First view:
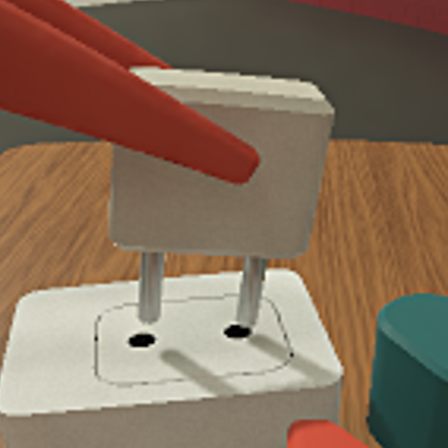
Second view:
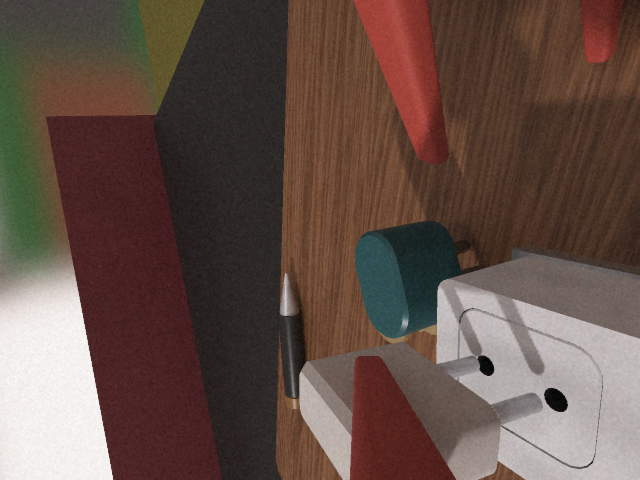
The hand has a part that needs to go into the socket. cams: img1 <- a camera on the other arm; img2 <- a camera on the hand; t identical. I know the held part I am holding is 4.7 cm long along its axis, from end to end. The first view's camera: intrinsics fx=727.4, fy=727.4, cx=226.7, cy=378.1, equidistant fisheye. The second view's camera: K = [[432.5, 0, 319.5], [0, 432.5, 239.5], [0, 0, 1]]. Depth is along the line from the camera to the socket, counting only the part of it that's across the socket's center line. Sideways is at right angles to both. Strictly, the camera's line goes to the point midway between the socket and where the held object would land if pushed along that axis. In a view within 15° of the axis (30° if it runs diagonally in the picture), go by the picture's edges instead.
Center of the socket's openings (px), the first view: [189, 335]
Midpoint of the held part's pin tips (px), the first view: [197, 321]
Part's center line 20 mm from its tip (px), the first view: [208, 228]
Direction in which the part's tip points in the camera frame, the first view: [-0.12, 0.79, 0.60]
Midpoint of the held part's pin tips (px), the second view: [503, 381]
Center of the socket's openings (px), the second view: [517, 381]
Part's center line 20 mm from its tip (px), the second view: [436, 399]
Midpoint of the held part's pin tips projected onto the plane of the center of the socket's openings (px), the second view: [512, 376]
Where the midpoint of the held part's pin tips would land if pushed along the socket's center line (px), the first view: [198, 336]

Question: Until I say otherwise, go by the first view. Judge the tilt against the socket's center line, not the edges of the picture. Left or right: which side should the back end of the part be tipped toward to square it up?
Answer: Left

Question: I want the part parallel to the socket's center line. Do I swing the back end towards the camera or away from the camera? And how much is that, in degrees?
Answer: 2° away

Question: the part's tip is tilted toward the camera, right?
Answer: no

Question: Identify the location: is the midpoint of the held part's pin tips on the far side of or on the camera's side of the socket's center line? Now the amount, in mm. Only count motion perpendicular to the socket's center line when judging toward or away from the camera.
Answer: 0 mm

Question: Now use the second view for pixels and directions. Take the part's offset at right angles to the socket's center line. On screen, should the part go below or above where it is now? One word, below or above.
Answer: below

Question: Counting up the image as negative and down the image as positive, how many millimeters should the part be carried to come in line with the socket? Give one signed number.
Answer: +2 mm
